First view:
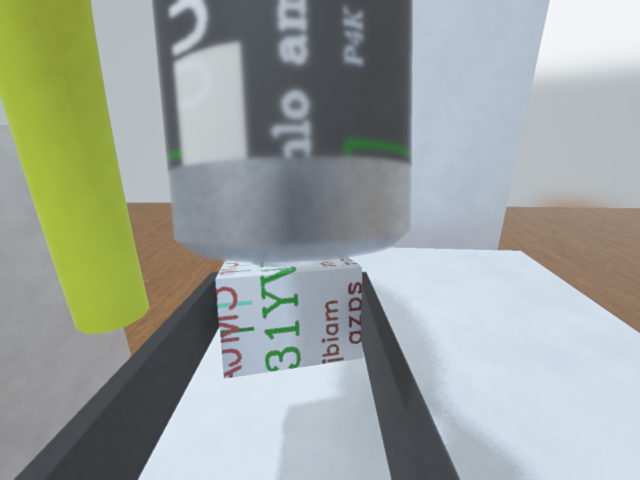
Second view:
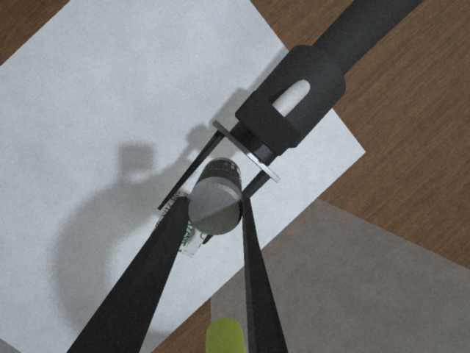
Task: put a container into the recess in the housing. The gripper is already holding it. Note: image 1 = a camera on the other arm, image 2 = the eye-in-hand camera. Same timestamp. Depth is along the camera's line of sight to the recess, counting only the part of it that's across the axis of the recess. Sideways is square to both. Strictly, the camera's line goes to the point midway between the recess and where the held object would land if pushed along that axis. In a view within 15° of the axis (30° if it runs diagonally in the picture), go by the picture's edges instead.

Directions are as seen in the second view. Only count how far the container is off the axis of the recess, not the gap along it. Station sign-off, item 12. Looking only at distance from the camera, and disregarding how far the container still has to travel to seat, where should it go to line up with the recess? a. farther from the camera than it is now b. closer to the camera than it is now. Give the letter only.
a
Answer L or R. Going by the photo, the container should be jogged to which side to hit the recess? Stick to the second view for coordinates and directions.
L
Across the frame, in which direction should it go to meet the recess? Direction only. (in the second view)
left
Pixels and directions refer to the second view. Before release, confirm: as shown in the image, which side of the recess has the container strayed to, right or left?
Right
